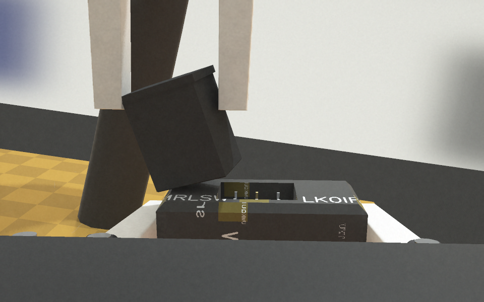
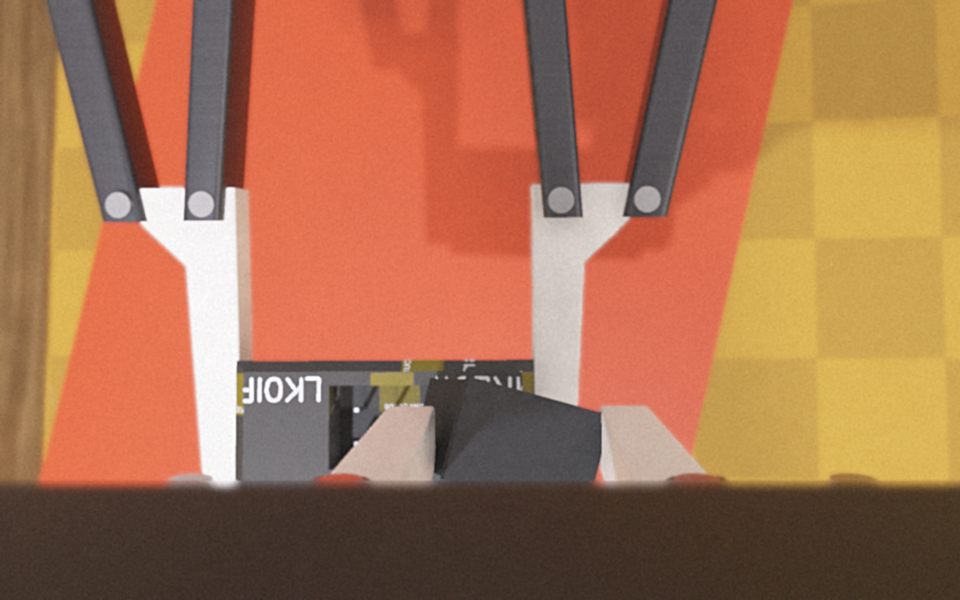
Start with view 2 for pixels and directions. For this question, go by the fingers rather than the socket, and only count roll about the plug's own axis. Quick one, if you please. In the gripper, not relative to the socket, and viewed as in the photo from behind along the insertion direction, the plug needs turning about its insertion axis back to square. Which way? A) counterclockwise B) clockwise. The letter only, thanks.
A

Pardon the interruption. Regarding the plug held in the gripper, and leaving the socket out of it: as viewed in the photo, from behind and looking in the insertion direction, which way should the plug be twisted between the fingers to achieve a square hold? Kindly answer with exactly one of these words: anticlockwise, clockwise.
anticlockwise

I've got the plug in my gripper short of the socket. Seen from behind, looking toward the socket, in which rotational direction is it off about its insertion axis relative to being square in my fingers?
Clockwise

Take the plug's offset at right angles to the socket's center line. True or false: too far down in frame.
True

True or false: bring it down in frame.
False

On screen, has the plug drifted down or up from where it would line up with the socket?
Down

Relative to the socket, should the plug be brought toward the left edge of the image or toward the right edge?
It should be brought toward the left edge.

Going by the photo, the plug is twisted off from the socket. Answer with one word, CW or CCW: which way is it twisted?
CW

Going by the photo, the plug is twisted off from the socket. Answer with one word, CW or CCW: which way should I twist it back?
CCW

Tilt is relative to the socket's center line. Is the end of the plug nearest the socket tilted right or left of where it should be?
left

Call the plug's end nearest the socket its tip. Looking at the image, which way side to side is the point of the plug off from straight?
Left

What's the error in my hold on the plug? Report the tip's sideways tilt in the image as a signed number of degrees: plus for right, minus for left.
-18°
